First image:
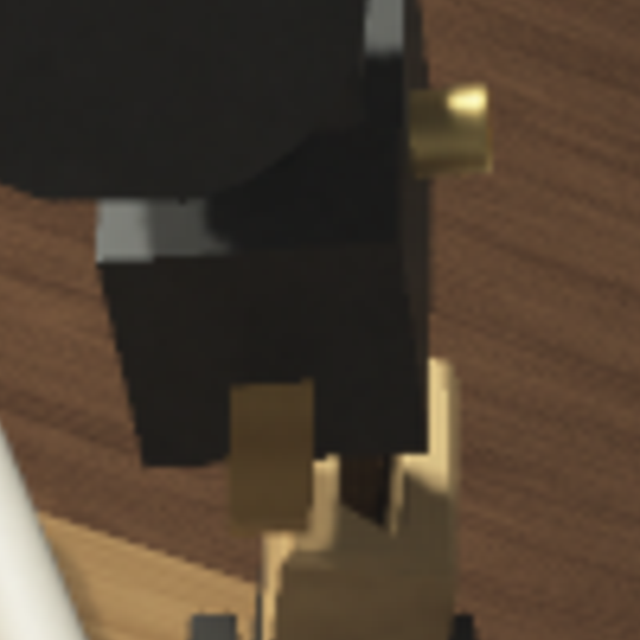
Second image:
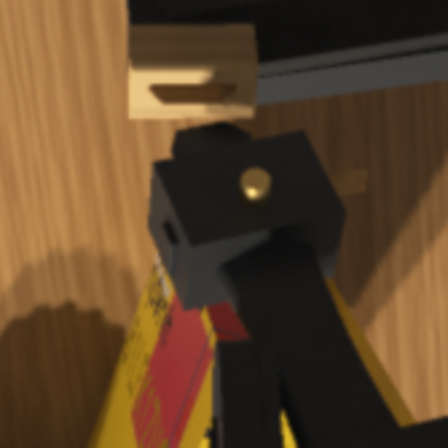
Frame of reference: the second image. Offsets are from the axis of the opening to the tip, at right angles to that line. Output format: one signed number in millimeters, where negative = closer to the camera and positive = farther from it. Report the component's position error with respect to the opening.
2.4

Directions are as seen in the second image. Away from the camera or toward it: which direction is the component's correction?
Toward the camera.

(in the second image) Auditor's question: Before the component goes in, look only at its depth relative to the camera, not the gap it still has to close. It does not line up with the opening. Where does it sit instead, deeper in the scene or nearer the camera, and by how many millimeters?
Deeper in the scene, 2.4 mm

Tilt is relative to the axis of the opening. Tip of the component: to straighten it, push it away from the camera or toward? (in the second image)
Away

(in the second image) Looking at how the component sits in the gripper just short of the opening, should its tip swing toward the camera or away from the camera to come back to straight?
Its tip should swing 13° away from the camera.

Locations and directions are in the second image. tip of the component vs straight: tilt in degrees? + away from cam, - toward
-13°

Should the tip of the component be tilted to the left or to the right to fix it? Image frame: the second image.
The tip should be tilted to the right.

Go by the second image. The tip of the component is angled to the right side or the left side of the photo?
It is angled to the left side.

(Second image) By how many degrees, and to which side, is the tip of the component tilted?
16° to the left
